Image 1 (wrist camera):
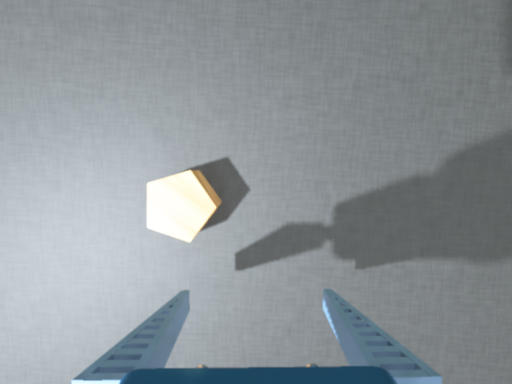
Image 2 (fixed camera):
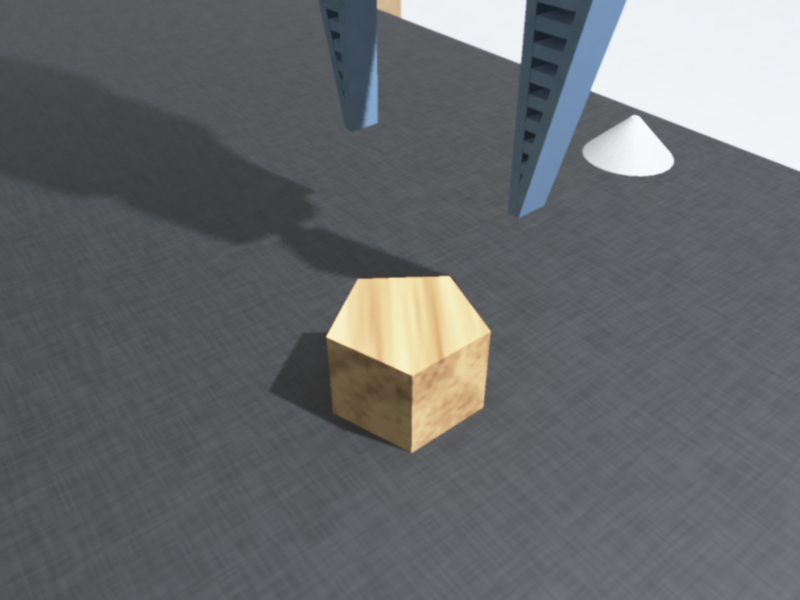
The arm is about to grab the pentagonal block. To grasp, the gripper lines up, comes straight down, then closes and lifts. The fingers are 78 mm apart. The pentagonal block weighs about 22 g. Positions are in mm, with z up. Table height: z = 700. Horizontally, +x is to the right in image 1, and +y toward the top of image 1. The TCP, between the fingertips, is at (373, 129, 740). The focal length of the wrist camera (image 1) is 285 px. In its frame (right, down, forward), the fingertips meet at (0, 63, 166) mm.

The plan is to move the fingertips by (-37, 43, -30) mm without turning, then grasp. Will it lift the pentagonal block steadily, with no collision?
Yes
